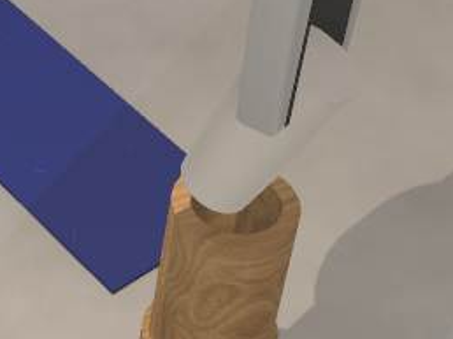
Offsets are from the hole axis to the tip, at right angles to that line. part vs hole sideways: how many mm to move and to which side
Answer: 6.3 mm, right

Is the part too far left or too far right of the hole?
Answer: left

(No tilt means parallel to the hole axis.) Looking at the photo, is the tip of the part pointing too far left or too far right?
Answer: It's pointing too far left.

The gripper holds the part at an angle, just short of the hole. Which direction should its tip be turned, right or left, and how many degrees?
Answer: Right, 22 degrees

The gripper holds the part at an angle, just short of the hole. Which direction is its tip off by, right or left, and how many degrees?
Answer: Left, 22 degrees

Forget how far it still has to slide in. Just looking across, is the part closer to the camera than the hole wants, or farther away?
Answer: closer

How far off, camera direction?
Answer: 15.1 mm too close to the camera.

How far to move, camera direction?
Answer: 15.1 mm away from the camera.

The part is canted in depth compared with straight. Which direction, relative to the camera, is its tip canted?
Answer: Away from the camera
